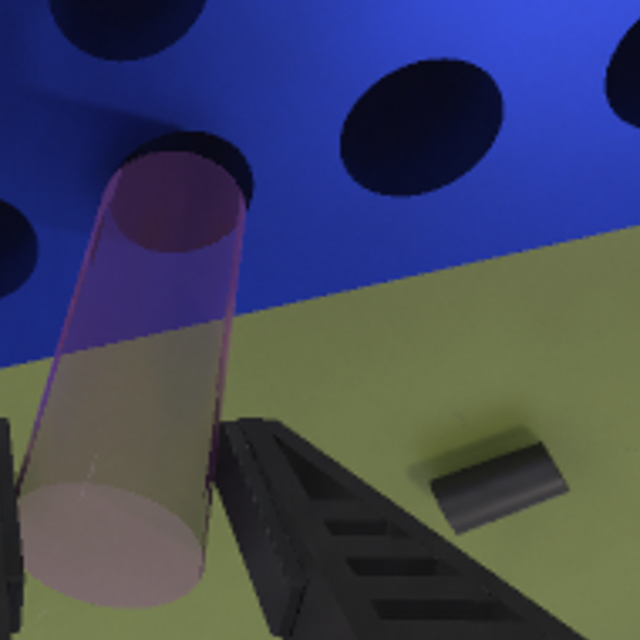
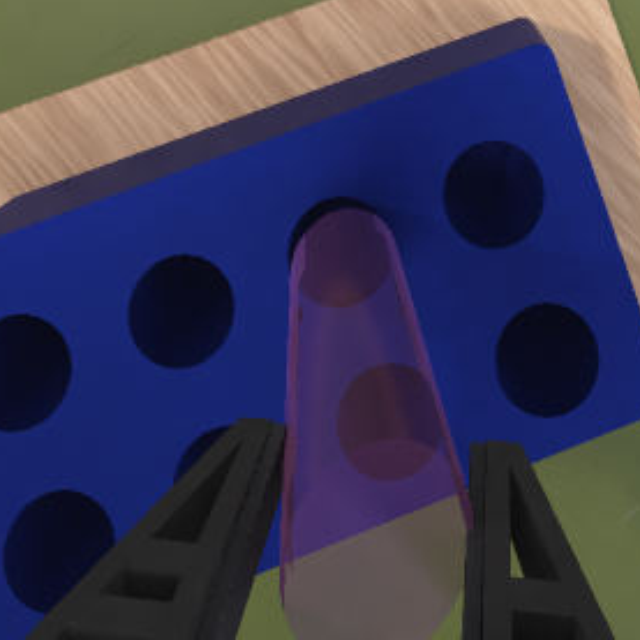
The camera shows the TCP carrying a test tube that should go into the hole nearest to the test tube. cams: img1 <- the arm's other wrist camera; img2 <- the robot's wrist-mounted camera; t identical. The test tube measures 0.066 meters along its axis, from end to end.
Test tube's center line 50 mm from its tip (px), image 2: (366, 442)
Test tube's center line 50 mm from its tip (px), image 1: (123, 441)
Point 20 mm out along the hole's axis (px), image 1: (194, 267)
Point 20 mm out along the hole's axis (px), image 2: (323, 310)
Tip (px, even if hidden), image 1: (172, 209)
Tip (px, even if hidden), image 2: (344, 263)
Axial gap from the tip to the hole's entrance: 4.5 mm
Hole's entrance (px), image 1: (180, 194)
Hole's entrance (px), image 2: (340, 251)
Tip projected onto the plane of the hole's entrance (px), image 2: (347, 251)

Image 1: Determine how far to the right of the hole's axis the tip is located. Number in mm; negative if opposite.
-1.6

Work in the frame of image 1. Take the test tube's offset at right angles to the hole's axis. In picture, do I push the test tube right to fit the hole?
Yes
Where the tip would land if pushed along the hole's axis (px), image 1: (169, 194)

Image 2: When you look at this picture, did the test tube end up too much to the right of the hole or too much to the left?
right
